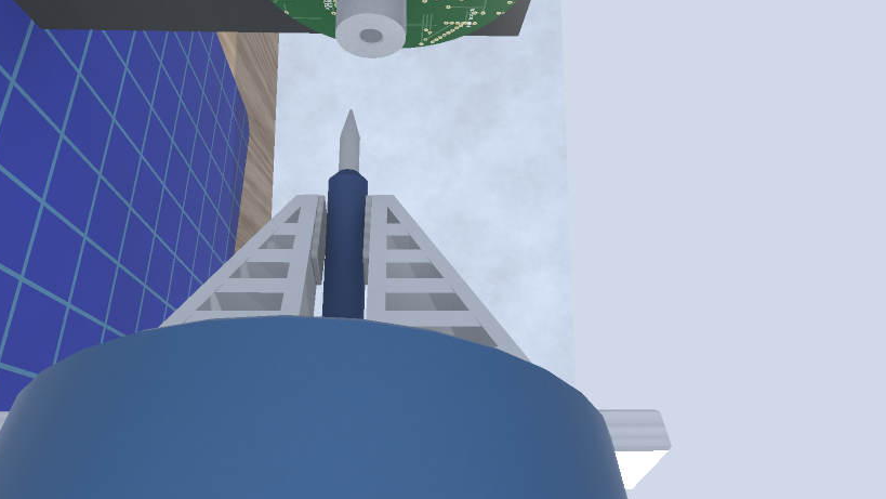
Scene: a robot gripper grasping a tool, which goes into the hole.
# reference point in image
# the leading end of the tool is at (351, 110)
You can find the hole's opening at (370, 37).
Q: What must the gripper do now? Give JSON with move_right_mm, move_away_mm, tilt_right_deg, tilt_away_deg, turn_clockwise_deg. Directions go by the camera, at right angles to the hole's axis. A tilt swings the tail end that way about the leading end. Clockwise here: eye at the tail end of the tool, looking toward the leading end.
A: {"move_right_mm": 4.0, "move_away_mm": 0.9, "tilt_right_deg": 0, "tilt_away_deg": 1, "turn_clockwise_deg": 0}

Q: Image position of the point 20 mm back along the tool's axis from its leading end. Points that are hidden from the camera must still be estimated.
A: (347, 195)

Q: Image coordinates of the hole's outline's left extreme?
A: (359, 36)

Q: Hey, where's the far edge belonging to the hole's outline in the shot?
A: (370, 44)

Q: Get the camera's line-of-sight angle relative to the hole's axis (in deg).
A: 54

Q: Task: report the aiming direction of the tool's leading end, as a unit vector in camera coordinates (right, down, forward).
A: [0.01, -0.97, 0.24]

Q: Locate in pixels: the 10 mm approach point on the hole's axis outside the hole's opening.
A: (369, 75)

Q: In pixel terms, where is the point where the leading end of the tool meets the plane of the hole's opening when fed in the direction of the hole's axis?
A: (353, 33)

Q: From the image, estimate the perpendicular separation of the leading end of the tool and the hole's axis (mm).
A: 4.1
